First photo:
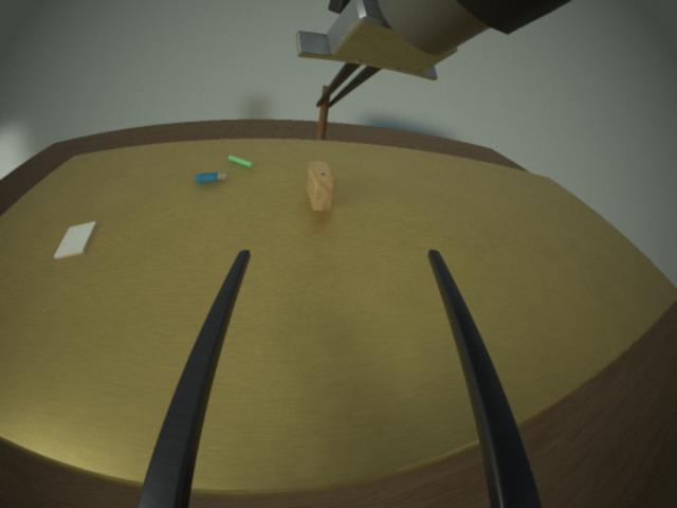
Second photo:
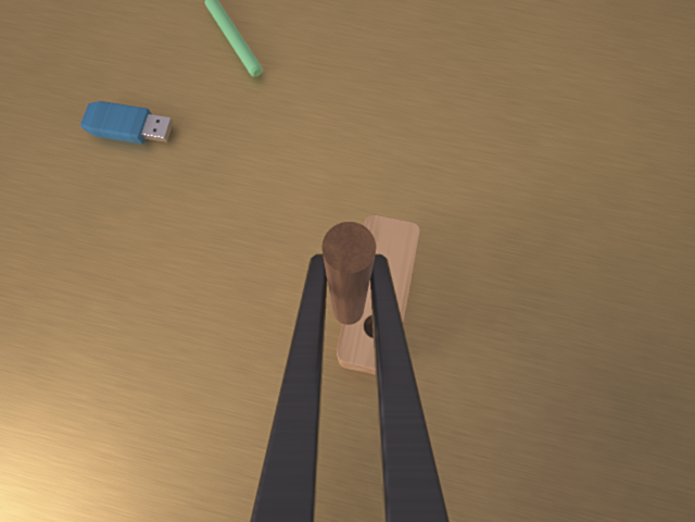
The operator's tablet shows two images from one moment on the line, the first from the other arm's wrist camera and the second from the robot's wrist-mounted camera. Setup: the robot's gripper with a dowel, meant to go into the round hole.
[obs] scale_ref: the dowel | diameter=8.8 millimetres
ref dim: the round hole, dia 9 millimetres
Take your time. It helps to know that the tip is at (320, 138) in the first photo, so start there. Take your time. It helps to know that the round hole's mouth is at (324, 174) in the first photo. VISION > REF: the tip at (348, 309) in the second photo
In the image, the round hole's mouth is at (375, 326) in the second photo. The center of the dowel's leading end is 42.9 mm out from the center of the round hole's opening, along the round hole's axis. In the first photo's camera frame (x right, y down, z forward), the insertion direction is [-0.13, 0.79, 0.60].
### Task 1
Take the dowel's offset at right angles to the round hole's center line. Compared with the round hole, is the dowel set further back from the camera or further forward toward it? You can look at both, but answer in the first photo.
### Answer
Further forward

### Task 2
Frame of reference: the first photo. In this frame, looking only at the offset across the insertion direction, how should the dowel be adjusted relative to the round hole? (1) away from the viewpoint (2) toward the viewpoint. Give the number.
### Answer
1

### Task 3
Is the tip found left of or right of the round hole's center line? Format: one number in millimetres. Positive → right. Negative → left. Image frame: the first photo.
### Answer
-8.8

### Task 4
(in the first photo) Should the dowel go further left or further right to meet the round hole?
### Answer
right
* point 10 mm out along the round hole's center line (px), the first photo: (325, 166)
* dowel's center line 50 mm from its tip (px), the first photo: (326, 92)
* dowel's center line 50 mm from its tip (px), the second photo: (348, 259)
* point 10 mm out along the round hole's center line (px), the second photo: (377, 322)
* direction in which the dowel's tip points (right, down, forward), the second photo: [0.00, 0.28, 0.96]
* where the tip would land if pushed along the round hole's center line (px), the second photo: (348, 329)
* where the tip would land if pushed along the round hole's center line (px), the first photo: (316, 175)

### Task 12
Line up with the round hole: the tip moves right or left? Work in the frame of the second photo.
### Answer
right

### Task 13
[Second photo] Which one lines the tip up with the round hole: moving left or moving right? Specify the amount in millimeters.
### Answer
right, 10.3 mm
